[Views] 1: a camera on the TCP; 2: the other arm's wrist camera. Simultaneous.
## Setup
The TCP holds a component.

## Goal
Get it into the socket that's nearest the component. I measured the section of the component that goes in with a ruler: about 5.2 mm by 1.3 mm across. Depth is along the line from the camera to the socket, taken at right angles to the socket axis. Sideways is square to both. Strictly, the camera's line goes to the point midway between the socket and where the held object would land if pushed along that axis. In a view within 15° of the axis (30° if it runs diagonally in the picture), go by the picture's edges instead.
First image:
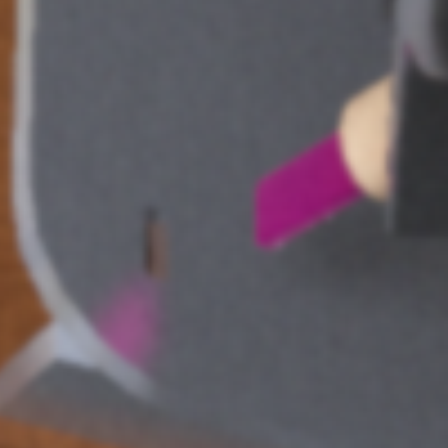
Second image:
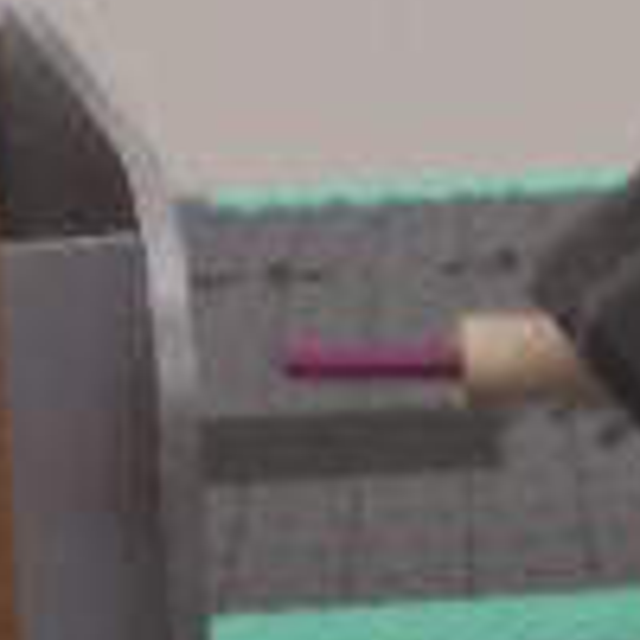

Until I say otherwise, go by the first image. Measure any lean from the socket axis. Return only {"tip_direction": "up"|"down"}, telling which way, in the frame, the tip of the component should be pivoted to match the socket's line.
{"tip_direction": "down"}
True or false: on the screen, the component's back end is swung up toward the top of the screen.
False
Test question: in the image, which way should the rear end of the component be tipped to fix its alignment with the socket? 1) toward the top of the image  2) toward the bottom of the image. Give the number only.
1
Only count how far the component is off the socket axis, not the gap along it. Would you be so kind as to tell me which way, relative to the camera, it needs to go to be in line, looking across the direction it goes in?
Toward the camera
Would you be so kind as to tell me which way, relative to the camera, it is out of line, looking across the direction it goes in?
Away from the camera
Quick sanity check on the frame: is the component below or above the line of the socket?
Below
